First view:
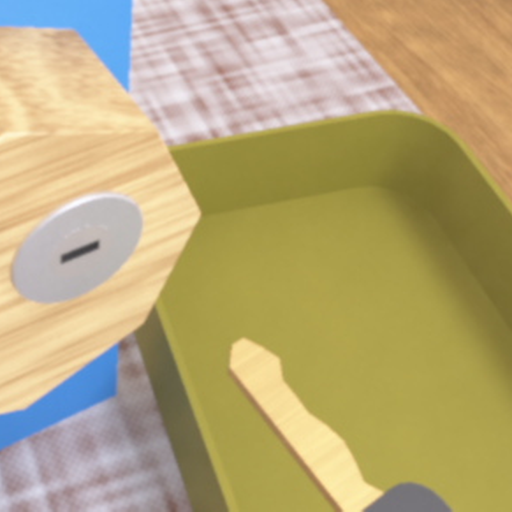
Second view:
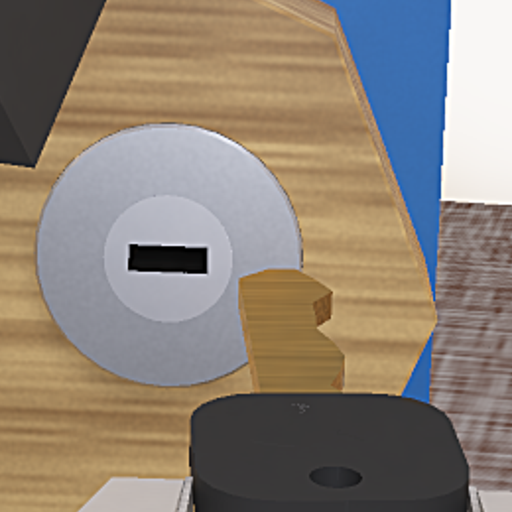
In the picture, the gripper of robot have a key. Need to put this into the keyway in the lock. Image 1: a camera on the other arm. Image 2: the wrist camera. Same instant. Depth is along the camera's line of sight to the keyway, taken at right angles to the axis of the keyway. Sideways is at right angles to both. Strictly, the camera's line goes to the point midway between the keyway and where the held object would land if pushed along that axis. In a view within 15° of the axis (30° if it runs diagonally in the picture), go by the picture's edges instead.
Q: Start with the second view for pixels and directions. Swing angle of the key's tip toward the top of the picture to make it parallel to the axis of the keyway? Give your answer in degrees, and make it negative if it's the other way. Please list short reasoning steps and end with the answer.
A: Tip at [281, 282]
50 mm back along its center line: [334, 498]
If it were straight, that would be at [265, 420]
The difference has a component of 80.4 px toward the bottom of the picture
At about 12.66 px/mm, that's 80.4 / 12.66 = 6.4 mm
Its tail end leans asin(6.4 / 50) = 7° that way, so its tip points toward the top of the picture
Final answer: -7
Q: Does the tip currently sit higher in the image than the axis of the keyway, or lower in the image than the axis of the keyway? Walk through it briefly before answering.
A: Tip at [281, 282], keyway at [168, 259]
Gap along the axis ≈ 36.0 mm
Pushed straight in, it lands at [288, 216]
Its miss has a component of 42.6 px toward the top of the picture
Scale that way ≈ 8.65 px/mm
Offset = 42.6 / 8.65 = 4.9 mm
Final answer: higher
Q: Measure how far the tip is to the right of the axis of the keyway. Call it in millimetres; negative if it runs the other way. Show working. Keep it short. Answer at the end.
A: Tip at [281, 282], keyway at [168, 259]
Gap along the axis ≈ 36.0 mm
Pushed straight in, it lands at [288, 216]
Its miss has a component of 121.2 px to the right
Scale that way ≈ 8.75 px/mm
Offset = 121.2 / 8.75 = 13.9 mm
Final answer: 13.9
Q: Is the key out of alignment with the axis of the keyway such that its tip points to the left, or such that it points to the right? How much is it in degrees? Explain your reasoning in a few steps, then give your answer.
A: Tip at [281, 282]
50 mm back along its center line: [334, 498]
If it were straight, that would be at [265, 420]
The difference has a component of 68.1 px to the right
At about 13.22 px/mm, that's 68.1 / 13.22 = 5.2 mm
Its tail end leans asin(5.2 / 50) = 6° that way, so its tip points to the left
Final answer: 6° left
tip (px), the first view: [236, 345]
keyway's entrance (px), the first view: [80, 251]
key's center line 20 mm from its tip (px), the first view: [311, 437]
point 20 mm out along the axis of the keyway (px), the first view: [127, 325]
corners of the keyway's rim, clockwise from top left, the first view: [60, 254], [99, 239], [99, 248], [60, 264]
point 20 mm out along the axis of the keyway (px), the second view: [154, 296]
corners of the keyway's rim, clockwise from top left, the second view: [128, 244], [208, 247], [207, 274], [128, 270]
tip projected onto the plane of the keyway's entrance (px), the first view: [138, 211]
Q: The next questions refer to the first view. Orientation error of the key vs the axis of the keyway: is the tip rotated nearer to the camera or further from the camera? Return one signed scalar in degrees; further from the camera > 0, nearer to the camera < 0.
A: -9
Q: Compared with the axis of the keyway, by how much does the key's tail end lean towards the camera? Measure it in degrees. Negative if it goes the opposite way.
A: -9
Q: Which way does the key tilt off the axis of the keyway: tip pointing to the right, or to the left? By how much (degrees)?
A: 3° left
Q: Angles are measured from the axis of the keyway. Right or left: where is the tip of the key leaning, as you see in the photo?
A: left
